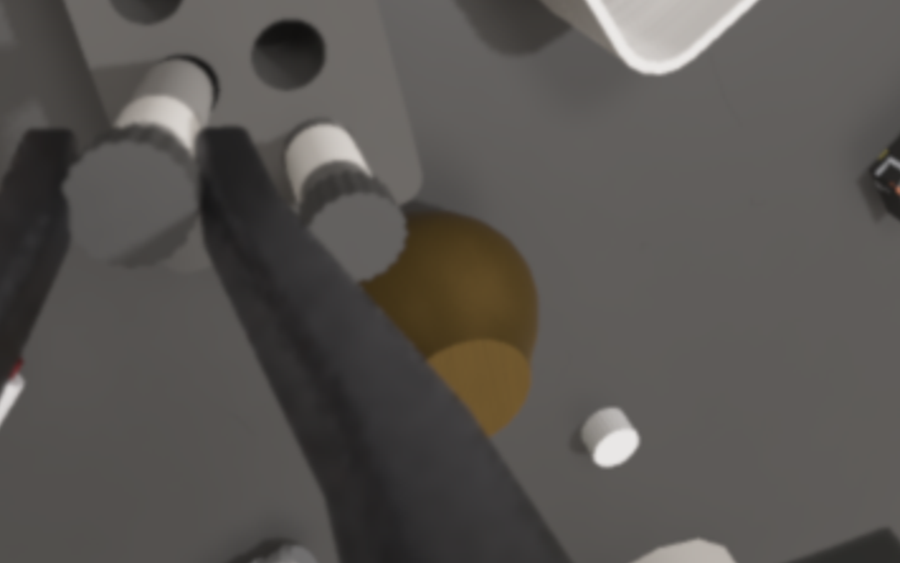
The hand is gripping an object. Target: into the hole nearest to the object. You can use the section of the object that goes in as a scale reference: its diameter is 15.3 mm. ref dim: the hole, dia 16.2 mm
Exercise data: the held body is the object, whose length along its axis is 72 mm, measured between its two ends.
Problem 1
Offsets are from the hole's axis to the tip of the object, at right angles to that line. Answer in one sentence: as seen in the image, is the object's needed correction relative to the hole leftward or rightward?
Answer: Its needed correction is rightward.

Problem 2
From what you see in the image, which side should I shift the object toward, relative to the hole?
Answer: The right

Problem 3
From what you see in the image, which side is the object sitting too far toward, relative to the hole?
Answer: The left

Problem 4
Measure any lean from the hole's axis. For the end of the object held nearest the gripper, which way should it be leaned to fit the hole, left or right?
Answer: right

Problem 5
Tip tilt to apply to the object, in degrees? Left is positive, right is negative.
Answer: +7°

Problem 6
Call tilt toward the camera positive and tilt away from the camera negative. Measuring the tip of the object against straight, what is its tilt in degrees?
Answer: -9°

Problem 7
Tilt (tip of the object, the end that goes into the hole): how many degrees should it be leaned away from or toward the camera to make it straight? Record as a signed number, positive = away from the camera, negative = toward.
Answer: -9°
